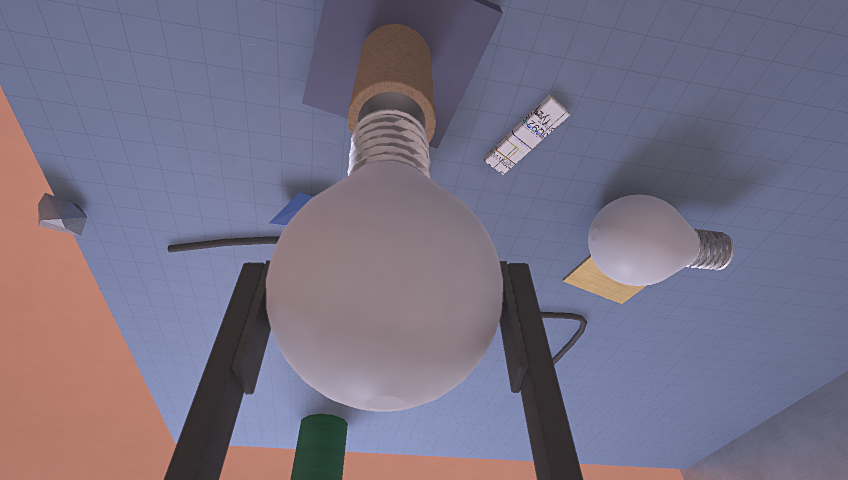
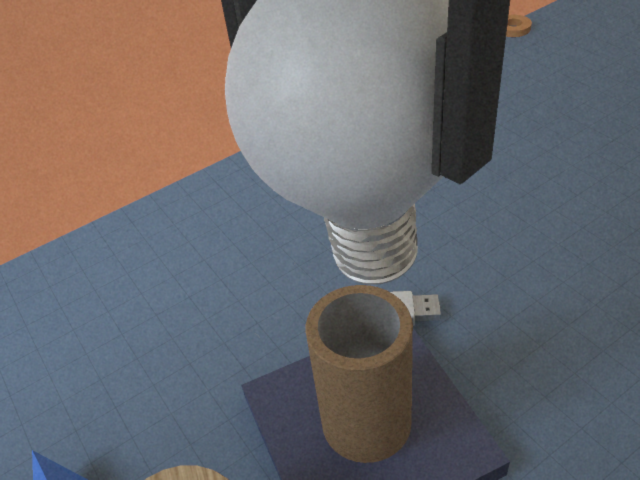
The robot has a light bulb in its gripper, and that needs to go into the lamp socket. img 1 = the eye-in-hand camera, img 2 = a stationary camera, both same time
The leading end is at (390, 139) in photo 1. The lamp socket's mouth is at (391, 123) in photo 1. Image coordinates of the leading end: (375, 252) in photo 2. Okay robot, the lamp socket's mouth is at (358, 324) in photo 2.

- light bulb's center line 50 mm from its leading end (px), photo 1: (387, 258)
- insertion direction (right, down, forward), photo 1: [-0.02, -0.70, 0.72]
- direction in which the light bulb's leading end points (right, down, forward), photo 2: [0.16, 0.63, 0.76]
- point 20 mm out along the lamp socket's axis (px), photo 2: (355, 283)
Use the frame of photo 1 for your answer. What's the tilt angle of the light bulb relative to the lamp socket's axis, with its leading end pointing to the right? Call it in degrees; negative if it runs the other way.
-2
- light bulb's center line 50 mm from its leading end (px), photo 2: (356, 124)
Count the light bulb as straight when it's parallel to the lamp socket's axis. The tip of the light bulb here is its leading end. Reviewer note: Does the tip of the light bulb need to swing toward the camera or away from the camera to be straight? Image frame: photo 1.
The tip needs to swing 7° away from the camera.
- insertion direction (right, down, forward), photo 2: [0.09, 0.71, 0.70]
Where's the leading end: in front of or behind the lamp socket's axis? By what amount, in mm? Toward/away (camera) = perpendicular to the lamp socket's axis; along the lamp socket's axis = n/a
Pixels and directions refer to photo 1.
in front, 9 mm
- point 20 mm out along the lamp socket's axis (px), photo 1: (390, 151)
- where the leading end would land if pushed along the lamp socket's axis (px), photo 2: (378, 308)
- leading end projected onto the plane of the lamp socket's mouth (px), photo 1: (392, 102)
